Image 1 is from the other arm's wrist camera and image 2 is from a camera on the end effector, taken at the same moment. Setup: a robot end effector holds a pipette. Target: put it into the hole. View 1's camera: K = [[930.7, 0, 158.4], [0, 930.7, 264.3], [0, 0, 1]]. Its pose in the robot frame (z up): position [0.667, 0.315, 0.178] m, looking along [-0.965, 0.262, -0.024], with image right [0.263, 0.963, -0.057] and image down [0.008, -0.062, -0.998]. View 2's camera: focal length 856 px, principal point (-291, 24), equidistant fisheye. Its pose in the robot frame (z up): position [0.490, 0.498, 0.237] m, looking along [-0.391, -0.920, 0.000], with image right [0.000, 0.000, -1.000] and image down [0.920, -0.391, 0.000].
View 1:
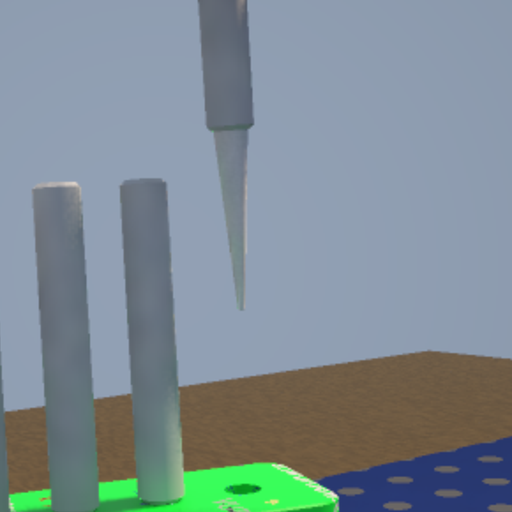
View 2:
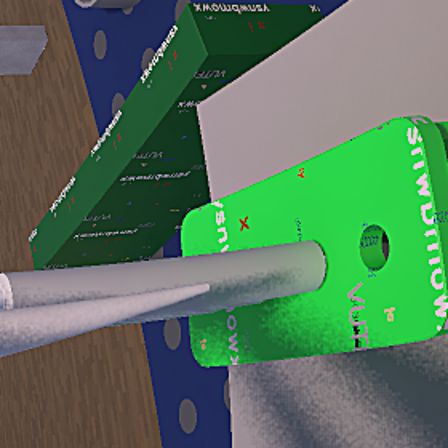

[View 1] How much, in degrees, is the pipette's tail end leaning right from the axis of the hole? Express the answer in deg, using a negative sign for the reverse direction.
0
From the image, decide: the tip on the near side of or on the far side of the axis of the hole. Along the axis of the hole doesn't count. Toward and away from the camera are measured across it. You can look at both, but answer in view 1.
near side
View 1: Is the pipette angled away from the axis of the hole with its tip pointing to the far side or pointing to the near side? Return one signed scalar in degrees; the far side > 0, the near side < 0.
6
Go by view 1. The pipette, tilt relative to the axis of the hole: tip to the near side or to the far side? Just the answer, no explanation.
far side
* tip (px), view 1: (241, 310)
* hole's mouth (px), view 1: (242, 489)
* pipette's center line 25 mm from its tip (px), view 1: (234, 191)
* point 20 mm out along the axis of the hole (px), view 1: (237, 395)
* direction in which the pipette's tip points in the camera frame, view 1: [0.07, 0.99, 0.13]
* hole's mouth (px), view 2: (374, 247)
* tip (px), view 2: (207, 287)
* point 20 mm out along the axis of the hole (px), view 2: (290, 261)
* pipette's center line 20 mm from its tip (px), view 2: (91, 314)
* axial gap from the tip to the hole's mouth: 38.0 mm
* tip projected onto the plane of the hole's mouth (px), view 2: (380, 258)
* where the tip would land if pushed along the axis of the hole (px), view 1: (251, 490)
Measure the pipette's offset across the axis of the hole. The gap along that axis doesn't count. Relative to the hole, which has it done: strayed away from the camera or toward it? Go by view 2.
toward
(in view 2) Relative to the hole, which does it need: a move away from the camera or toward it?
away
